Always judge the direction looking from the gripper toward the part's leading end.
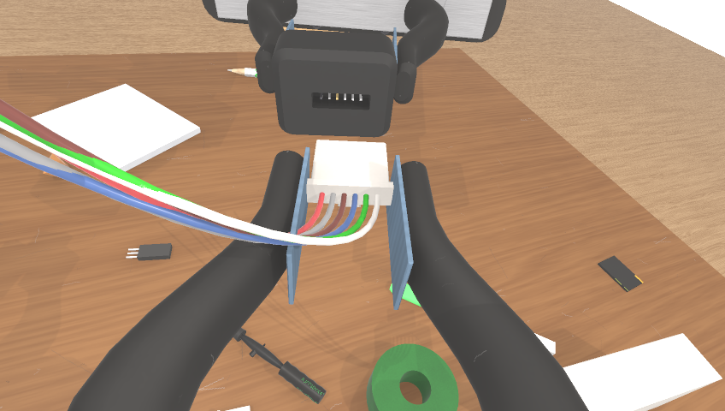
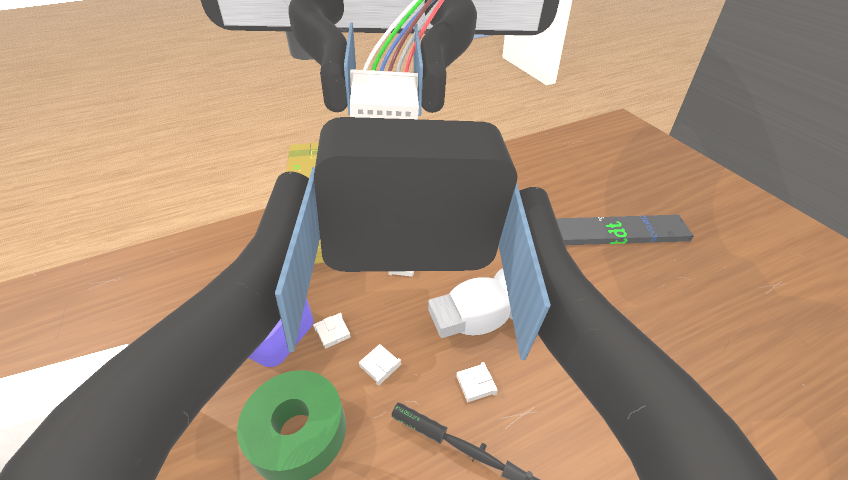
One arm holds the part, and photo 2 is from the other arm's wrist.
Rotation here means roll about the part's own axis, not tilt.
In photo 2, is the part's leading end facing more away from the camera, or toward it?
Toward
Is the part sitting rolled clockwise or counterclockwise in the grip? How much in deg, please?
Counterclockwise, 3°
